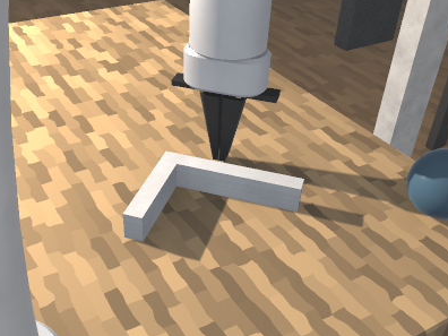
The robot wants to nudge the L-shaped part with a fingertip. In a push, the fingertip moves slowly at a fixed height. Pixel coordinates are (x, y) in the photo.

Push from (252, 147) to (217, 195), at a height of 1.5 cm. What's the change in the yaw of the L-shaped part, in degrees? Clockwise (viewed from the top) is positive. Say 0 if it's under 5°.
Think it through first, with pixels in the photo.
In the photo, it goes mostly down.
The center of mass is at (200, 187).
The push's line passes right of the center of mass.
Pushing down, right of the center of mass, turns it clockwise.
Answer: 20
